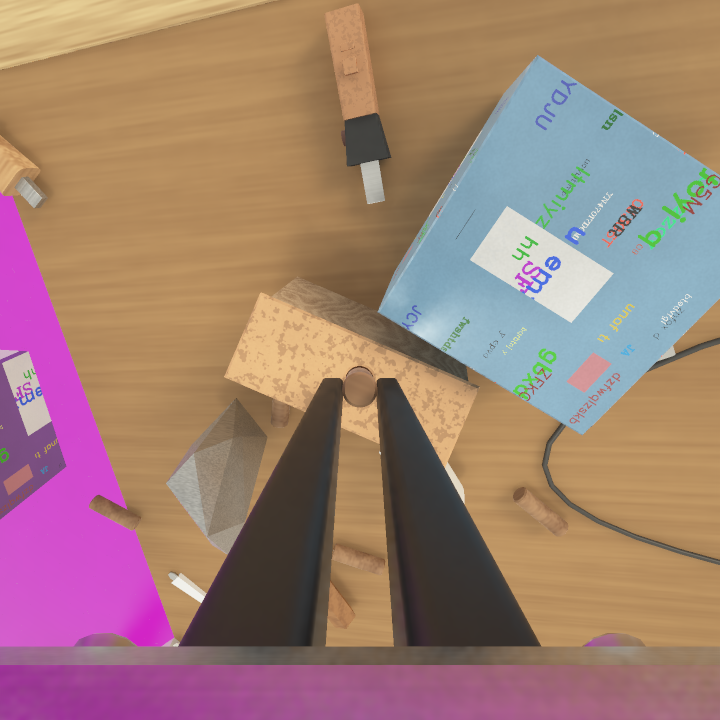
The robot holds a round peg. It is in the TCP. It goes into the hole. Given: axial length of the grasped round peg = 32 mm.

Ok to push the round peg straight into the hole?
Yes. It's lined up and straight, so slide it straight in.
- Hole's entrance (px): (359, 380)
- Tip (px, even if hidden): (359, 381)
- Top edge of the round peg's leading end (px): (359, 369)
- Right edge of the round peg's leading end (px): (371, 381)
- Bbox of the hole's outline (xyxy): [345, 366, 373, 394]
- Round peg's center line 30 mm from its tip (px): (359, 389)
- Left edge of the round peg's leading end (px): (347, 381)
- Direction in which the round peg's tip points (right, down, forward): [0.00, 0.00, 1.00]
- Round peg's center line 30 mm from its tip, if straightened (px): (359, 389)
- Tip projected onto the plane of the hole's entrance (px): (359, 379)
